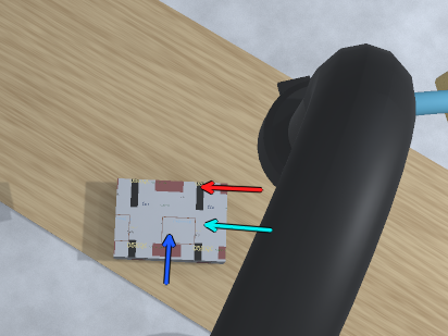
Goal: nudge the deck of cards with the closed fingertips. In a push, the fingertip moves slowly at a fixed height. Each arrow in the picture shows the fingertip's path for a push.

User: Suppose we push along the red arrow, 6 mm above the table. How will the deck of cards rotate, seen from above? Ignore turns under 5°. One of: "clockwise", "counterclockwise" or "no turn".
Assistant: counterclockwise
